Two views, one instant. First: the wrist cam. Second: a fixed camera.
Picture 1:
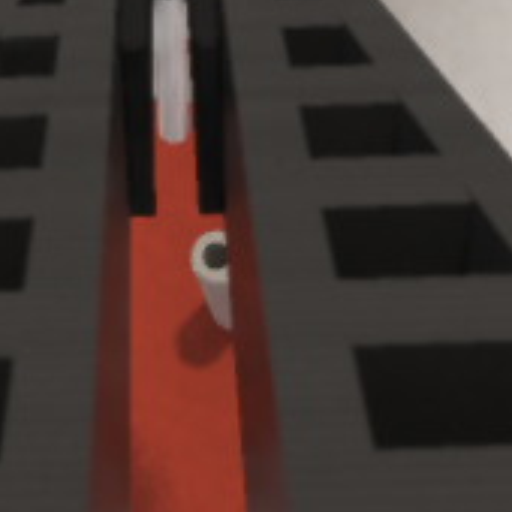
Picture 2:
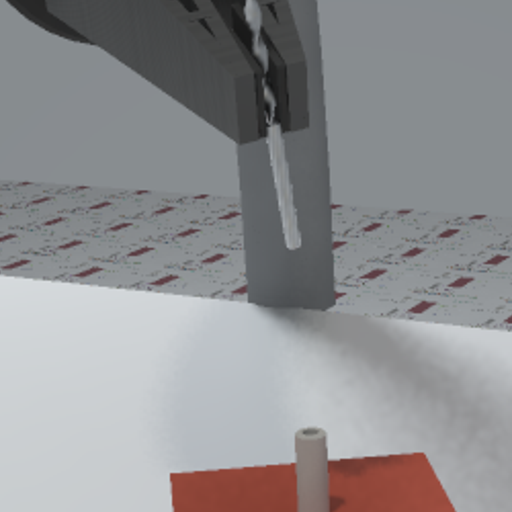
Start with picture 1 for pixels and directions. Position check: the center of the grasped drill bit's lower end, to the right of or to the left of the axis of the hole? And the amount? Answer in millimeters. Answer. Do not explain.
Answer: 0.5 mm right
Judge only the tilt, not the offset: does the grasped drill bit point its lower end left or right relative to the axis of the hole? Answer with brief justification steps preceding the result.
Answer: Lower end at x=174, y=131
20 mm back along its center line: x=170, y=23
If it were straight, that would be at x=138, y=35
The difference has a component of 33.5 px right
At about 10.67 px/mm, that's 33.5 / 10.67 = 3.1 mm
Its tail end leans asin(3.1 / 20) = 9° that way, so its lower end points left
=> left
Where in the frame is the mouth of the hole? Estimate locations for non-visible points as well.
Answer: x=216, y=256
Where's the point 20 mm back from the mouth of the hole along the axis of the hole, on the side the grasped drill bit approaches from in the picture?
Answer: x=193, y=195
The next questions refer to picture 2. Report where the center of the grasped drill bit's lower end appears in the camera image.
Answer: x=294, y=246
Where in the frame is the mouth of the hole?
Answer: x=310, y=432
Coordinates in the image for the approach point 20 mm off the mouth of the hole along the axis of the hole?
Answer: x=306, y=345
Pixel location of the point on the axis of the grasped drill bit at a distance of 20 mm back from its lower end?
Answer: x=277, y=154
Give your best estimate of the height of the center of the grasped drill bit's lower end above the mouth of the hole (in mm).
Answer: 41.3
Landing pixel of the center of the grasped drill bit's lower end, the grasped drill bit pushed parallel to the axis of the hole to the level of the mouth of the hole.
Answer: x=302, y=430
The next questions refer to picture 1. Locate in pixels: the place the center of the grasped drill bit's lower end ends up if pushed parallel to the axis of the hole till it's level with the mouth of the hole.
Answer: x=225, y=270
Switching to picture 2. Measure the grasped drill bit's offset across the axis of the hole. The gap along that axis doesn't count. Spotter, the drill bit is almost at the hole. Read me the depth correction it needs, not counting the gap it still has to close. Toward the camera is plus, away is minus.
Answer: +1.6 mm
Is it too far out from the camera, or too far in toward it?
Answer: Too far out from the camera, 1.6 mm.
